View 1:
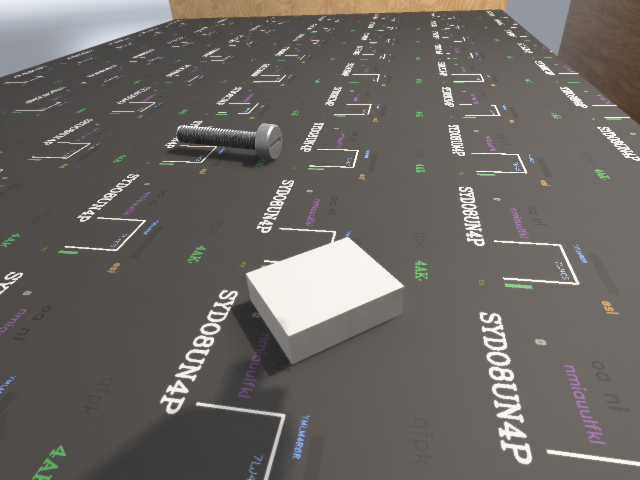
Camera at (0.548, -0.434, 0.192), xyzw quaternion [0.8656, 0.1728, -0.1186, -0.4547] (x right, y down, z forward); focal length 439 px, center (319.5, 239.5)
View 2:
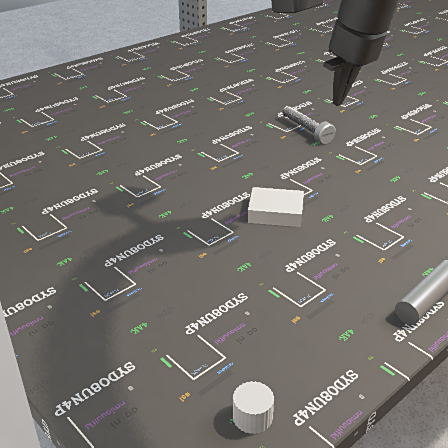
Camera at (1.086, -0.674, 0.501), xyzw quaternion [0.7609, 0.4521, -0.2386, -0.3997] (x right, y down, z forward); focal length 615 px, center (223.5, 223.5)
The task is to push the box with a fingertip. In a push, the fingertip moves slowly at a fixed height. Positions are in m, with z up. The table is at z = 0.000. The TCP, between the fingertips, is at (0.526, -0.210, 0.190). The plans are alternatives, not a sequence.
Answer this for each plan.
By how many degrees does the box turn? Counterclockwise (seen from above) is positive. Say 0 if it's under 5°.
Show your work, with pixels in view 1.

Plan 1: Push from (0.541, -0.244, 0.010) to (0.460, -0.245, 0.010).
Center of mass: (323, 293)
Path: (460, 327) to (327, 294)
Looking along the push, its line passes 0.001 m right of the center of mass.
The fingertip meets that side 38° from head-on, so it slides along it, and the force ends up right of the center of mass.
That turns it counterclockwise.
Answer: 24

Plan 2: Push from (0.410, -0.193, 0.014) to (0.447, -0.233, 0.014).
Center of mass: (323, 293)
Path: (294, 232) to (316, 274)
Looking along the push, its line passes 0.001 m left of the center of mass.
That leaves almost no lever to turn it.
Answer: 0
